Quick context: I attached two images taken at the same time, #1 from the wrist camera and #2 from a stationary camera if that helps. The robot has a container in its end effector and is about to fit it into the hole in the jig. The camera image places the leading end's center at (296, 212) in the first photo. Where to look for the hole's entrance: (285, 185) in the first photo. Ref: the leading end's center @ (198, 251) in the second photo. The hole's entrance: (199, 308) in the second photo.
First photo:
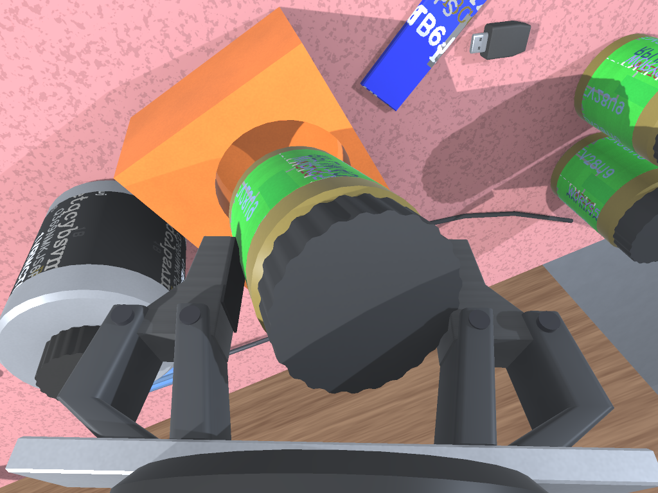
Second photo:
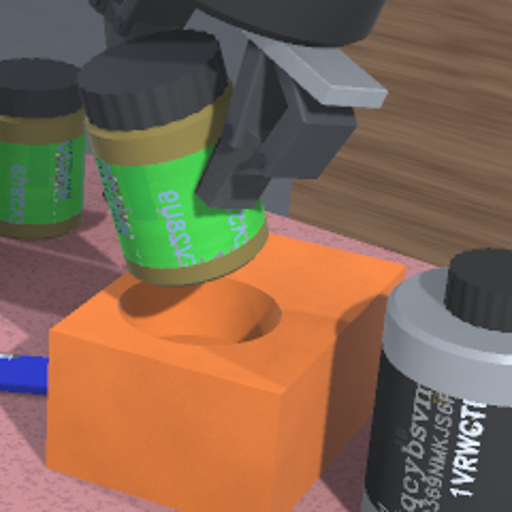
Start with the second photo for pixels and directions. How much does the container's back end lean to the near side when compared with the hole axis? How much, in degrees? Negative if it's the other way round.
6
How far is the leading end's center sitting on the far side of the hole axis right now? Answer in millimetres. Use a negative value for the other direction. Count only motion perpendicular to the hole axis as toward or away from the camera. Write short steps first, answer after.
The second photo: leading end at (198, 251), hole at (199, 308)
The first photo: leading end at (296, 212), hole at (285, 185)
Let g be the gap along the axis, d the offset away from the second photo's camera, and s the offset to the right in the second photo
s ≈ -1.6 mm
In the second photo it looks 17.9 mm out along the axis: 0.9 g + 0.43 d = 17.9
In the first photo it looks 0.9 mm across the axis (right is positive): 0.7 d - 0.71 s = 0.9
Solving: g = 20.0 mm, d = -0.3 mm
Answer: -0.3
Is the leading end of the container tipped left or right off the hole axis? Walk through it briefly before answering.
Leading end at (198, 251)
50 mm back along its center line: (160, 109)
If it were straight, that would be at (208, 100)
The difference has a component of 47.7 px left
At about 3.32 px/mm, that's 47.7 / 3.32 = 14.4 mm
Its back end leans asin(14.4 / 50) = 17° that way, so its leading end points right
Answer: Right
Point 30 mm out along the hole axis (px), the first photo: (299, 233)
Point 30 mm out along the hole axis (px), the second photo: (205, 222)
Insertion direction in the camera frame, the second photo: [-0.03, 0.90, 0.44]
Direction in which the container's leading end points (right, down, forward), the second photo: [0.27, 0.84, 0.48]
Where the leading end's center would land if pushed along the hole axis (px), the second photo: (194, 308)
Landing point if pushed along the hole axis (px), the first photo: (287, 181)
